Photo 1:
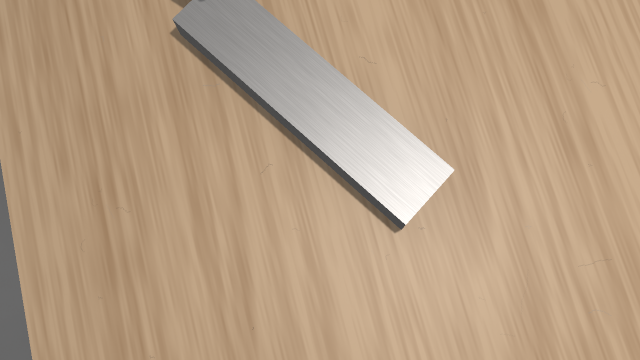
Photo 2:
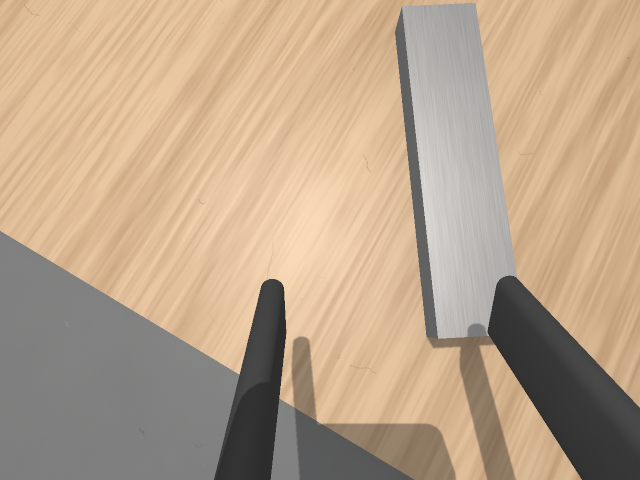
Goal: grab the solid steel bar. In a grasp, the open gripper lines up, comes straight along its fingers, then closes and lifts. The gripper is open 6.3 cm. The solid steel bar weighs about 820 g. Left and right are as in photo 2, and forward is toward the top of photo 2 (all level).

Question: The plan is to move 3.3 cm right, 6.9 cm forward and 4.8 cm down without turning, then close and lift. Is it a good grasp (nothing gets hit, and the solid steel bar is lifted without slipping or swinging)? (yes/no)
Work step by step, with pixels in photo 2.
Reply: Open fingertips: [369, 160] and [505, 158]
Their height above the table: 1.5 cm
Way in: clear.
The fingers overlap it by 1.1 cm from their tips.
Width at the pads: 3.6 cm
Once gripped, the pads press on it head-on.
Weight: about 820 g
Center of mass: [451, 163]
The pads can hold that.
Answer: yes
